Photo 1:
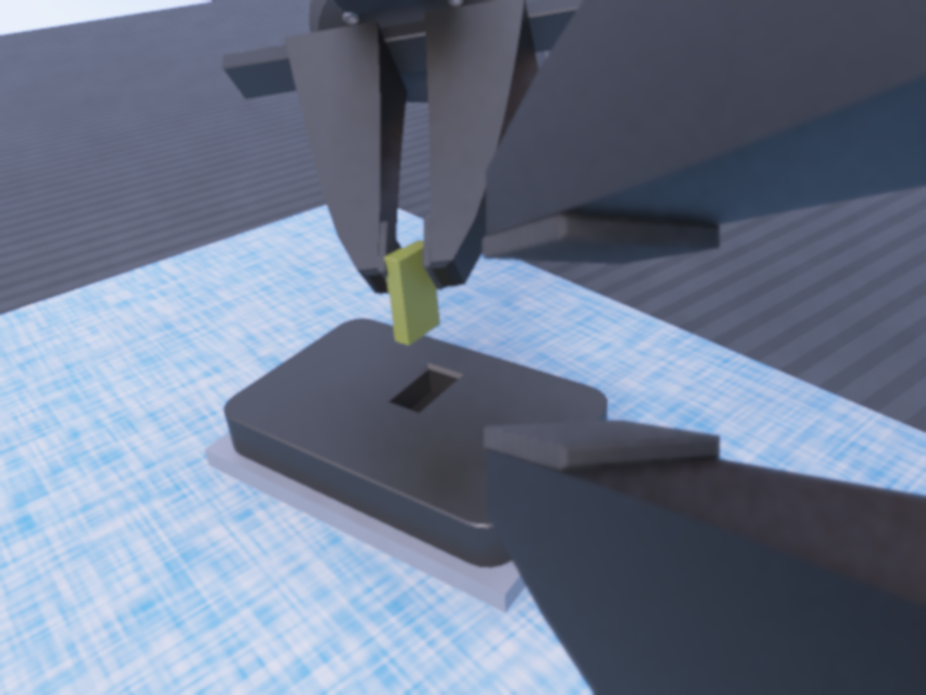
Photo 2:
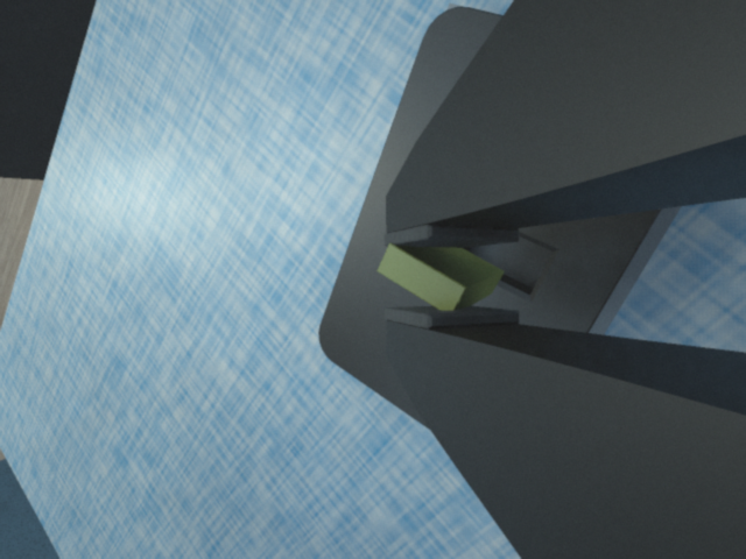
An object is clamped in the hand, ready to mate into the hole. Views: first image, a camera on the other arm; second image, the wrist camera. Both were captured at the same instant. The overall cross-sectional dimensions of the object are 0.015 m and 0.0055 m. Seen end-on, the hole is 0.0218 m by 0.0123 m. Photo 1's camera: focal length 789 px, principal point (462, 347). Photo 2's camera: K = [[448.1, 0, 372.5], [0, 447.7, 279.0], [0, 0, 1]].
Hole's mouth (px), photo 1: (423, 386)
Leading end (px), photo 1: (418, 333)
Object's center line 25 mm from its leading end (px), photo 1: (409, 257)
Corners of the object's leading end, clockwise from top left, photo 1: (395, 341), (426, 320), (440, 324), (409, 345)
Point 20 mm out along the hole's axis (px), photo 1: (417, 333)
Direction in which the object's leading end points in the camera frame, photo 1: [0.07, 0.86, 0.50]
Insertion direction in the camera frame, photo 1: [0.07, 0.85, 0.53]
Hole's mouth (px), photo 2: (500, 255)
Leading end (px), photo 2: (467, 265)
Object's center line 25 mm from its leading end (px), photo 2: (424, 277)
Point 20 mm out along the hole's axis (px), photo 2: (476, 262)
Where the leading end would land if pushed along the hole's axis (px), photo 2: (493, 257)
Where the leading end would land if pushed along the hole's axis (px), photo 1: (424, 389)

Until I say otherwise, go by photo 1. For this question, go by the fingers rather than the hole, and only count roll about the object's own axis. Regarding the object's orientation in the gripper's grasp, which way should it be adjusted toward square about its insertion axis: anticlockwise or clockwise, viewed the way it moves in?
Anticlockwise

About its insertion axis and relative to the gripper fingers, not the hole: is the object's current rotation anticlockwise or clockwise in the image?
clockwise

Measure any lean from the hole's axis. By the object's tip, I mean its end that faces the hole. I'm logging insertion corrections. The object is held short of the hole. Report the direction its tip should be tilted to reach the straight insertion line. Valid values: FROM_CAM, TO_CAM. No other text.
FROM_CAM

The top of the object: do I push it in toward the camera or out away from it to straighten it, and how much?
In toward the camera, 2 degrees

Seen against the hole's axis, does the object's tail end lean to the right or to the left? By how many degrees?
0 degrees

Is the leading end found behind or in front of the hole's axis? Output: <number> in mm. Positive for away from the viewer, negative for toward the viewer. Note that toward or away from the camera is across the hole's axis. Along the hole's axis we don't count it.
-1.8

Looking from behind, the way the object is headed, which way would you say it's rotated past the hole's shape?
Clockwise.

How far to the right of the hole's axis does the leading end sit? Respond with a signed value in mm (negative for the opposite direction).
0.2
